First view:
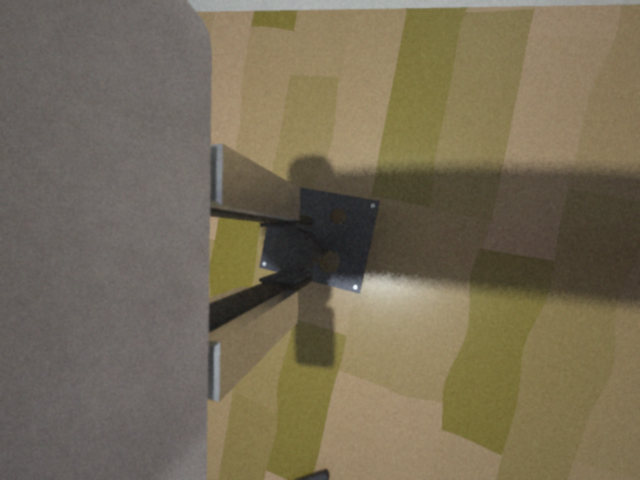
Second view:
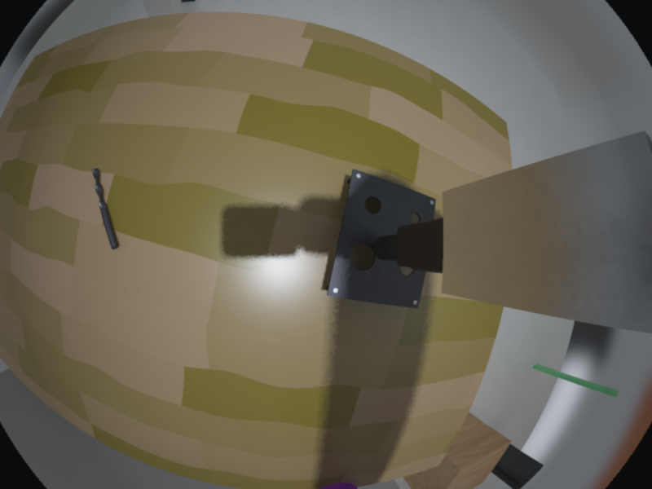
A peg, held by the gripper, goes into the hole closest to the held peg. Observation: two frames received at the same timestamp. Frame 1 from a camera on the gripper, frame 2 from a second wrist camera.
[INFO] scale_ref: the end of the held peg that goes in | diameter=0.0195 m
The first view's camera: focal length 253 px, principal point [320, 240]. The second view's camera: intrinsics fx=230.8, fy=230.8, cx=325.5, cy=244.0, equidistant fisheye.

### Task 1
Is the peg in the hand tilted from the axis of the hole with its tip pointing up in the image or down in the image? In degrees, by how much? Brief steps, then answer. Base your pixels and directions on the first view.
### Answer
Tip at [318, 248]
50 mm back along its center line: [301, 249]
If it were straight, that would be at [302, 251]
The difference has a component of 1.5 px up in the image
At about 1.31 px/mm, that's 1.5 / 1.31 = 1.1 mm
Its back end leans asin(1.1 / 50) = 1° that way, so its tip points down in the image
Answer: 1 deg down
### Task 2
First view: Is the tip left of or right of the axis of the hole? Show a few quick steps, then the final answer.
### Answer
Tip at [318, 248], hole at [328, 261]
Gap along the axis ≈ 10.5 mm
Pushed straight in, it lands at [321, 247]
Its miss has a component of 7.6 px left
Scale that way ≈ 0.98 px/mm
Offset = 7.6 / 0.98 = 7.8 mm
Answer: left
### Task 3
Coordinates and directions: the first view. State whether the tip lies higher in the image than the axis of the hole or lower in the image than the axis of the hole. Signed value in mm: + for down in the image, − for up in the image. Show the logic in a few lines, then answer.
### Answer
Tip at [318, 248], hole at [328, 261]
Gap along the axis ≈ 10.5 mm
Pushed straight in, it lands at [321, 247]
Its miss has a component of 13.9 px up in the image
Scale that way ≈ 1.01 px/mm
Offset = 13.9 / 1.01 = 13.8 mm
Answer: -13.8
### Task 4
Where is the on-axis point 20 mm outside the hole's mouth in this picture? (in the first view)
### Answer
[324, 263]
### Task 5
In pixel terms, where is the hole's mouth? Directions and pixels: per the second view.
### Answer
[363, 257]
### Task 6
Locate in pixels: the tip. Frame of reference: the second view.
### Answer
[383, 248]
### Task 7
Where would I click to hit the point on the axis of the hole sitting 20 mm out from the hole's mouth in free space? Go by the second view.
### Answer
[373, 258]
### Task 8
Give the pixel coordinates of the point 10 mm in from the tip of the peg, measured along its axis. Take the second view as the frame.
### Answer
[390, 247]
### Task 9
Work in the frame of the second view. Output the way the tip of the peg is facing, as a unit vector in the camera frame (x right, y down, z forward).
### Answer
[-0.25, 0.03, 0.97]
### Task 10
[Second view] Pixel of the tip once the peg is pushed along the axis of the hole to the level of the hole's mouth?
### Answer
[378, 248]
